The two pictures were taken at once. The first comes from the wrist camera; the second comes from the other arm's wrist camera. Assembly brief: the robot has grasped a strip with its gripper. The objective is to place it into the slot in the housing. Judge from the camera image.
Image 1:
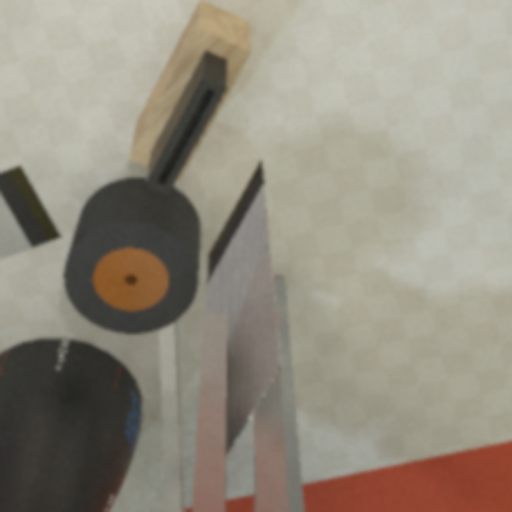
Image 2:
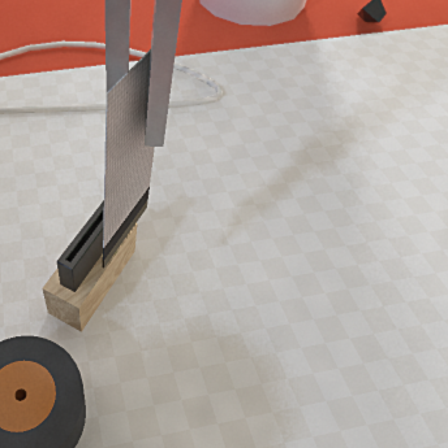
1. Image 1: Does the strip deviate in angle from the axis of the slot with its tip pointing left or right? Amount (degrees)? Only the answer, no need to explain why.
left, 1 degree
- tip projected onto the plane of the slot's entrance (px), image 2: (124, 258)
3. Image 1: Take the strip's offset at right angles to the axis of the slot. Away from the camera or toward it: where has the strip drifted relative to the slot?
Away from it
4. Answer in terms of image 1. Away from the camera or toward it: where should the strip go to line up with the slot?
Toward it
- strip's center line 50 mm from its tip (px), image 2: (137, 98)
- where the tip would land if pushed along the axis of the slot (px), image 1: (234, 176)
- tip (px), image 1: (234, 208)
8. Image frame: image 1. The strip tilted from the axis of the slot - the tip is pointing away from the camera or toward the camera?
away
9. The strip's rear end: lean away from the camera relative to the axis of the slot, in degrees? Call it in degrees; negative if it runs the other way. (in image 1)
-3
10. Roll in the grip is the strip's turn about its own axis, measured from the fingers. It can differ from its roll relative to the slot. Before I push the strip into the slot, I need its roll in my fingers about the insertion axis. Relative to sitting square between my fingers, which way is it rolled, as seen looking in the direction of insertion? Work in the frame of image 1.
Clockwise
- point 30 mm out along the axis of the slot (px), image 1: (176, 217)
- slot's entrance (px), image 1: (185, 138)
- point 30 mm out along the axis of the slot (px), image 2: (88, 169)
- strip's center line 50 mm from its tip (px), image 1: (239, 382)
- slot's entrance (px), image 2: (91, 229)
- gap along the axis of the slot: 12.6 mm
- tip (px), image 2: (125, 236)
